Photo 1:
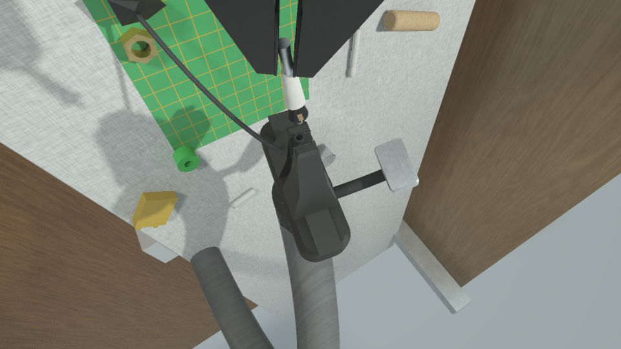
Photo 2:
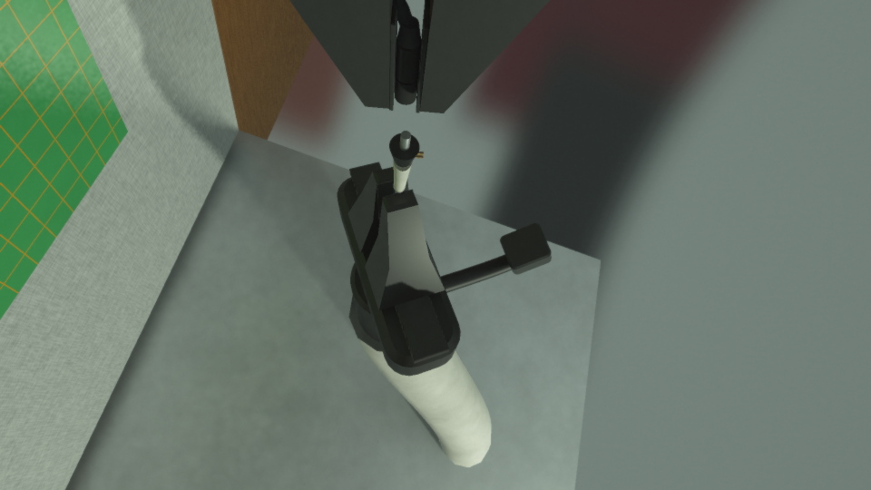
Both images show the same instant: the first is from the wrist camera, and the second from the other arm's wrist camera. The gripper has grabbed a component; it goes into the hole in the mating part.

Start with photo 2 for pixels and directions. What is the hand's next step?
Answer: Tilt the component's back end 5.2° to the near side, pivoting on its tip. Move the component 1.1 mm left. Then guide it straight in.
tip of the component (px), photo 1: (299, 121)
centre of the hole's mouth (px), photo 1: (299, 137)
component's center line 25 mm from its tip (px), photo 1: (294, 96)
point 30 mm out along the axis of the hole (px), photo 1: (298, 111)
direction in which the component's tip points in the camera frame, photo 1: [0.08, 0.36, 0.93]
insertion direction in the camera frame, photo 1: [-0.02, 0.37, 0.93]
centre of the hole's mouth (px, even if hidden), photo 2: (405, 97)
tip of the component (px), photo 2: (405, 135)
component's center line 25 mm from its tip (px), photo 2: (402, 165)
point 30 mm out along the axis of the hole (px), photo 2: (402, 148)
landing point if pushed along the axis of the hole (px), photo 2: (408, 97)
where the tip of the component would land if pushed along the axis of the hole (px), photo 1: (299, 138)
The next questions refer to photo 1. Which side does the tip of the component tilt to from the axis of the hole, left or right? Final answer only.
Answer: right
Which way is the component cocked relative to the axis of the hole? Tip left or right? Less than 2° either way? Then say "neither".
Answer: right
